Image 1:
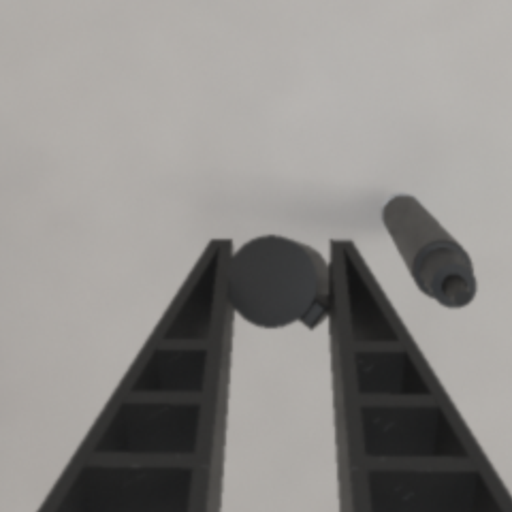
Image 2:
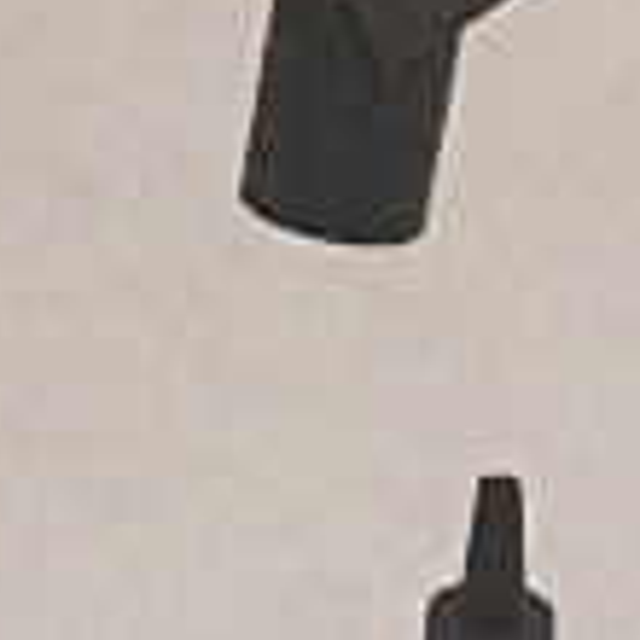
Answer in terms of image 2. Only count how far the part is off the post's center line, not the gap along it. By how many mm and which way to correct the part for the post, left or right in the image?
13.2 mm right

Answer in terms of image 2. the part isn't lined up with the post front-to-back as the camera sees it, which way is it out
back, away from the camera

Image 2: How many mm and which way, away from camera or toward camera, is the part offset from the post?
30.3 mm away from the camera.

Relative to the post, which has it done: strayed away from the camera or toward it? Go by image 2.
away

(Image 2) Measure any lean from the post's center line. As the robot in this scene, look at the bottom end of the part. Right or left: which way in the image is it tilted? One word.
left

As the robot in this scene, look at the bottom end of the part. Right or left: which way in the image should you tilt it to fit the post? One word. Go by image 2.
right

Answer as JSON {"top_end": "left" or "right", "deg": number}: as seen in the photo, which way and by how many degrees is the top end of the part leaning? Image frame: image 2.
{"top_end": "right", "deg": 7}

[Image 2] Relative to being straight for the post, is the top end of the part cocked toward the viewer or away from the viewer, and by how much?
Away from the viewer, 10°
